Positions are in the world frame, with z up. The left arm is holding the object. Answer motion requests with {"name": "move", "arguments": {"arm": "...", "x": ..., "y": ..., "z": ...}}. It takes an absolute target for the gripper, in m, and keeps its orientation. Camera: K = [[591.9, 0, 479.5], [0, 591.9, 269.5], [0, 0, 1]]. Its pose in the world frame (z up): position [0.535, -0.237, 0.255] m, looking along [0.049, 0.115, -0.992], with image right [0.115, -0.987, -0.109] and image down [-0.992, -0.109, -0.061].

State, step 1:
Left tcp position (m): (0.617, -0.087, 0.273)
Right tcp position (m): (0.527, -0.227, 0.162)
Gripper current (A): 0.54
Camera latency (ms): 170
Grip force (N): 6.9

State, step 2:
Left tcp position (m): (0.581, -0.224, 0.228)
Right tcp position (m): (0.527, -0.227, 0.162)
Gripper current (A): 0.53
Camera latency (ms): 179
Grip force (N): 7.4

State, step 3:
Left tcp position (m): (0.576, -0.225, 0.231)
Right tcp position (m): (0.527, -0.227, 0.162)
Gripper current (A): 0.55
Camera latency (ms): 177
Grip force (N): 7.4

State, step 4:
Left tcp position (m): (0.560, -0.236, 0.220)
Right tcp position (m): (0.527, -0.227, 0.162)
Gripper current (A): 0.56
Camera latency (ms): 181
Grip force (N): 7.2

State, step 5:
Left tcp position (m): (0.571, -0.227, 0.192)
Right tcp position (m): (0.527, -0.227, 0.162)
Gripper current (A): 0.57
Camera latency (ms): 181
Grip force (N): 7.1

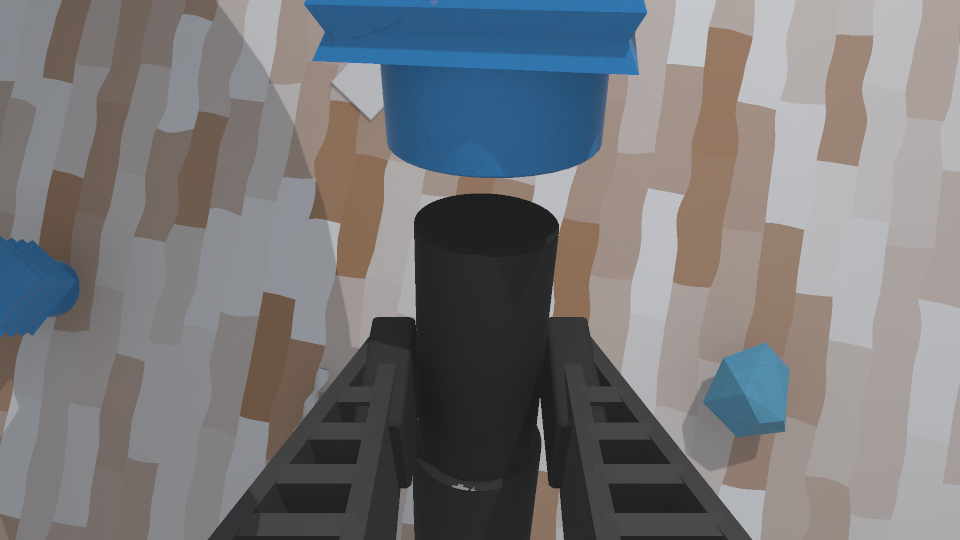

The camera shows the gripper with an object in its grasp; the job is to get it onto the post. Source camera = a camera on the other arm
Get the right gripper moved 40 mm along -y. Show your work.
Now at (0.527, -0.227, 0.162)
Move by (0.000, -0.040, 0.000)
x: 0.527 + 0.000 = 0.527
y: -0.227 - 0.040 = -0.267
z: 0.162 + 0.000 = 0.162
Answer: {"name": "move", "arguments": {"arm": "right", "x": 0.527, "y": -0.267, "z": 0.162}}
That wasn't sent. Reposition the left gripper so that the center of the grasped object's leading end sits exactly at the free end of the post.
{"name": "move", "arguments": {"arm": "left", "x": 0.561, "y": -0.227, "z": 0.188}}
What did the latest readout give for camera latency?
181 ms
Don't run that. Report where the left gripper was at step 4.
(0.560, -0.236, 0.220)
